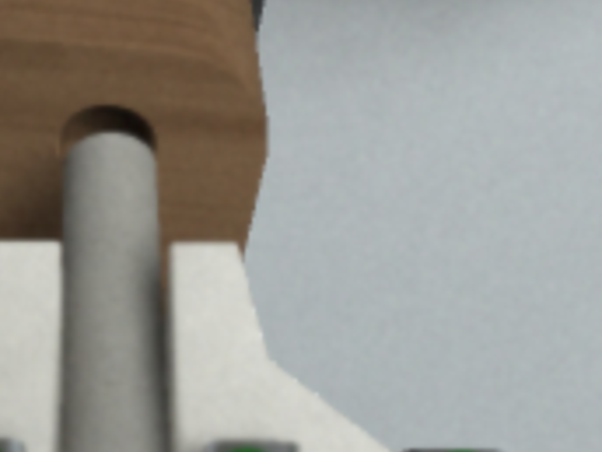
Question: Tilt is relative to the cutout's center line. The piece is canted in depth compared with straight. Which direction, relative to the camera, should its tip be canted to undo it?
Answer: Away from the camera

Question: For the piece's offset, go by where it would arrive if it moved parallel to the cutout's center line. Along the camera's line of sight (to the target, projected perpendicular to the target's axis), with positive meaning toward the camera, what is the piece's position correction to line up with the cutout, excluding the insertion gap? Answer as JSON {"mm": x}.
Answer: {"mm": -3.5}

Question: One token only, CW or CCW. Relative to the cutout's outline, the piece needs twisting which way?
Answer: CW
